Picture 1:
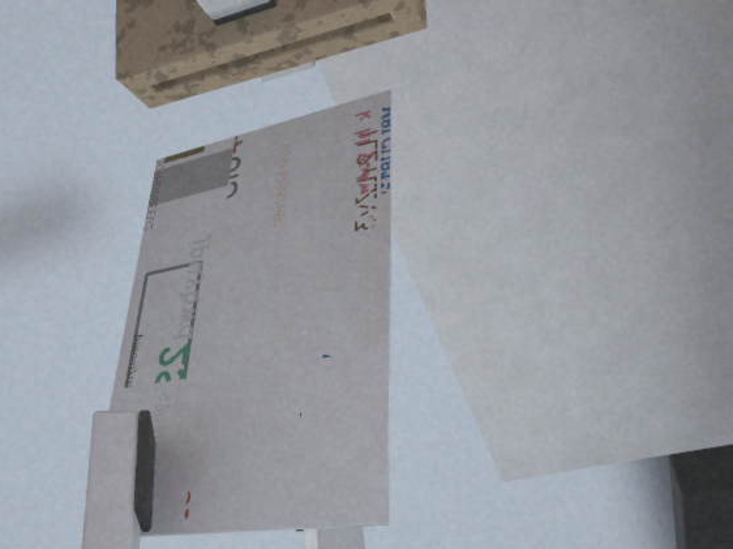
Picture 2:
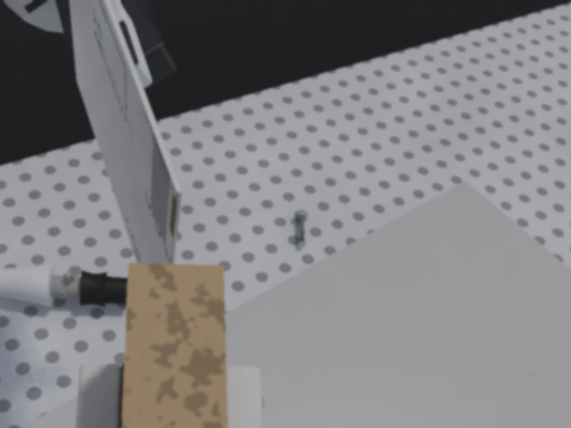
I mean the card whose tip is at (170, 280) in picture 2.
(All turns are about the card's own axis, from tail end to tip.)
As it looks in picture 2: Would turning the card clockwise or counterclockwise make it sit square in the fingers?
Counterclockwise
